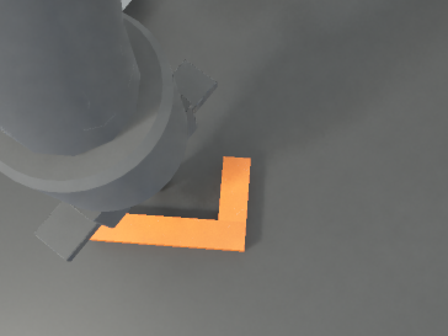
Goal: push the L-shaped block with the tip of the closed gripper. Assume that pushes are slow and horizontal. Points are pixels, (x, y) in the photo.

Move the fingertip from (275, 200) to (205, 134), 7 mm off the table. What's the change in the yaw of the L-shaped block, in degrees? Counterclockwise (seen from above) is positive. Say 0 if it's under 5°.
33
